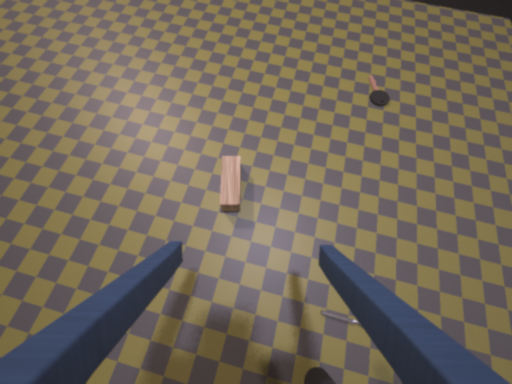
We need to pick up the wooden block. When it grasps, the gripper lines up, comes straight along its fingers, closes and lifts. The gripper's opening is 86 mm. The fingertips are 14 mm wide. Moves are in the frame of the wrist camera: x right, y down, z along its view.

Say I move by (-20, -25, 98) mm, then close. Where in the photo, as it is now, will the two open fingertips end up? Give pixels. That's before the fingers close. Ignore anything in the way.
(194, 203) and (274, 206)

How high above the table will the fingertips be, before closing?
11 mm

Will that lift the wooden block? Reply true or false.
true

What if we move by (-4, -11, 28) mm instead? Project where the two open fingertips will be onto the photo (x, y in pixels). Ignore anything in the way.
(189, 227) and (302, 230)

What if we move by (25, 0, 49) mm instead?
(231, 236) and (331, 238)
